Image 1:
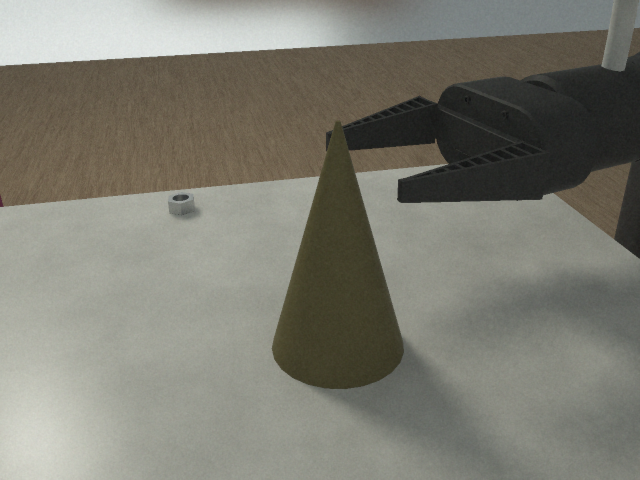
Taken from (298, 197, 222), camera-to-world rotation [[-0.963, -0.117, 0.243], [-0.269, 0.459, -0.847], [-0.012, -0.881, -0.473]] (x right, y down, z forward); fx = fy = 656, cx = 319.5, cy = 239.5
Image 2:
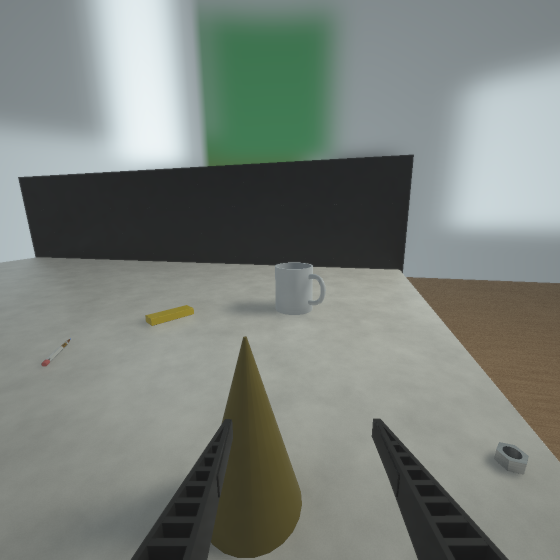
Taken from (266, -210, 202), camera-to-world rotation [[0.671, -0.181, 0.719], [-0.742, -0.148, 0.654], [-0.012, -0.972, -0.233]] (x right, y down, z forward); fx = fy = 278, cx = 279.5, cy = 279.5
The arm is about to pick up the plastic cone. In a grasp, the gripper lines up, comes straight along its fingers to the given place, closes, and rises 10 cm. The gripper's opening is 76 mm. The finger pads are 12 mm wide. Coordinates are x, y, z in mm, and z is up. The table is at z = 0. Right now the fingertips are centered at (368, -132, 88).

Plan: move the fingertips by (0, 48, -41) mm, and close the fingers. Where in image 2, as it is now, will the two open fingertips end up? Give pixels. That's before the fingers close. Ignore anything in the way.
(192, 444) and (301, 443)

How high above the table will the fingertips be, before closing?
47 mm

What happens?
It's held firmly, and lifts cleanly.
